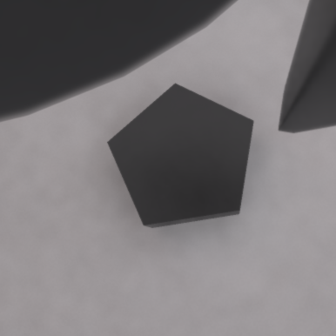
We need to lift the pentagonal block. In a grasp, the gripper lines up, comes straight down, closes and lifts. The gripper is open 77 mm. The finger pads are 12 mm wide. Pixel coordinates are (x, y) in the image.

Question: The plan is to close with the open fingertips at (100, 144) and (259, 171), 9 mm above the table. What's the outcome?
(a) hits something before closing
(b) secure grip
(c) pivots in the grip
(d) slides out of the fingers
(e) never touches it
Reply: b
